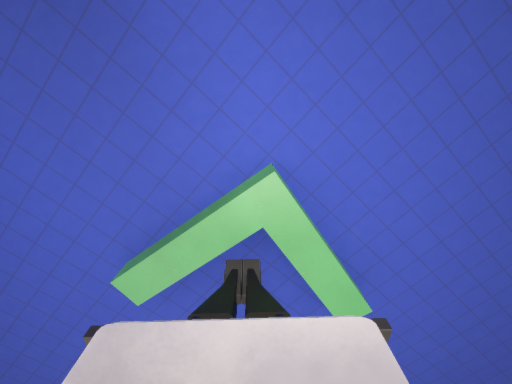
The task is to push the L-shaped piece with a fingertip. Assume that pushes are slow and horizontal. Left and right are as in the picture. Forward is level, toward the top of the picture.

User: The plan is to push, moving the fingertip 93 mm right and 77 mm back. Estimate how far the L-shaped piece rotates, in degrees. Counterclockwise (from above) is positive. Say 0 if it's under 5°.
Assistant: 0

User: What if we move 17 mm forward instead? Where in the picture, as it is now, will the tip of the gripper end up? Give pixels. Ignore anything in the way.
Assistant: [242, 240]

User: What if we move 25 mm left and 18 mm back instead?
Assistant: [205, 285]
